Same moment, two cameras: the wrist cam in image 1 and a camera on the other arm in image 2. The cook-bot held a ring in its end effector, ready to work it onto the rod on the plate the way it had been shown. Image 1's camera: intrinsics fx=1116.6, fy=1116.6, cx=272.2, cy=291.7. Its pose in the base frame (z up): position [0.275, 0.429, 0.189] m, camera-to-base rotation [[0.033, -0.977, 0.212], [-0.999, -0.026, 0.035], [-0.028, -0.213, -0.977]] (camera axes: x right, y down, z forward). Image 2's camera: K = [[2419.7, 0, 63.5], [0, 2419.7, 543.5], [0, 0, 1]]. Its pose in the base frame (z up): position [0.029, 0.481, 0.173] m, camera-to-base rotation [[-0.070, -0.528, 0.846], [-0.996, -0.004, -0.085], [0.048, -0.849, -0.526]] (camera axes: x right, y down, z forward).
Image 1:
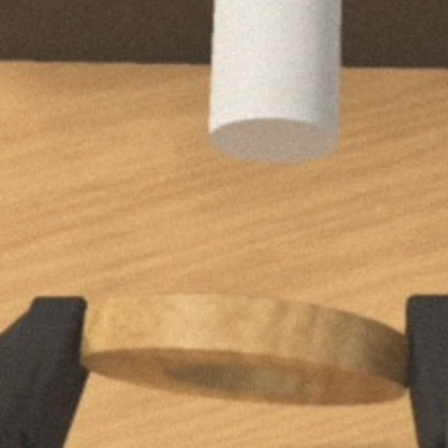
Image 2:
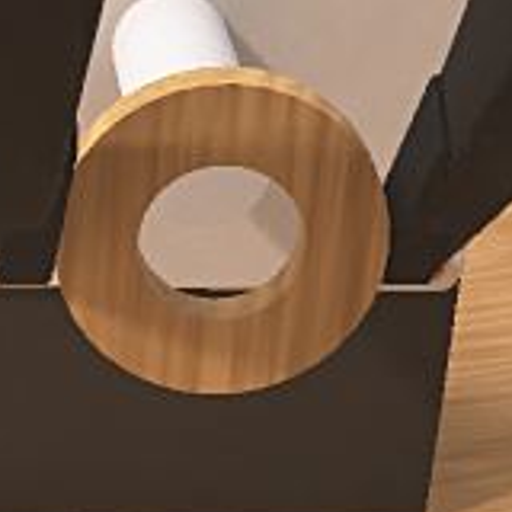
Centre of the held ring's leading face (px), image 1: [248, 330]
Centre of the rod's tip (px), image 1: [273, 141]
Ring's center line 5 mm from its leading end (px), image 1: [244, 370]
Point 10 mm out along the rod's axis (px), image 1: [270, 212]
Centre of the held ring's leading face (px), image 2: [218, 223]
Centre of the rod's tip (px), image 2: [207, 167]
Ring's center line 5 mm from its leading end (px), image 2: [220, 240]
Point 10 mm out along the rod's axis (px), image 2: [216, 198]
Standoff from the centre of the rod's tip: 26.6 mm
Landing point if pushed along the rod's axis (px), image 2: [193, 139]
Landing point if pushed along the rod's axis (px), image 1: [255, 130]
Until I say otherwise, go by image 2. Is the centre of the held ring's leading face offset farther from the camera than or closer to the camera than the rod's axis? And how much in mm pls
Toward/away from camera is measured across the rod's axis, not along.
4.5 mm closer
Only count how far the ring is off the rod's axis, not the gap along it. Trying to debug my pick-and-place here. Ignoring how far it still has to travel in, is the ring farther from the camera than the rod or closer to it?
Closer
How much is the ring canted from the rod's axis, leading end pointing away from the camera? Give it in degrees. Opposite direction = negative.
2
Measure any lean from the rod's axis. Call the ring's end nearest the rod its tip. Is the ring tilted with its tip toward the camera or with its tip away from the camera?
It's tilted 2° with its tip away from the camera.
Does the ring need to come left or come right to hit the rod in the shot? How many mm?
Right, 0.7 mm
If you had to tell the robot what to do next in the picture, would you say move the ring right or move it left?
I'd say move it right.
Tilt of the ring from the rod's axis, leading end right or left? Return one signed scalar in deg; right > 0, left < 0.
3
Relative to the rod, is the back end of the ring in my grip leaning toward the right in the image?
No
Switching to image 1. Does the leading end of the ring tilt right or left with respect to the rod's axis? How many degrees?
3° right
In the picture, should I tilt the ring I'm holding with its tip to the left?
Yes
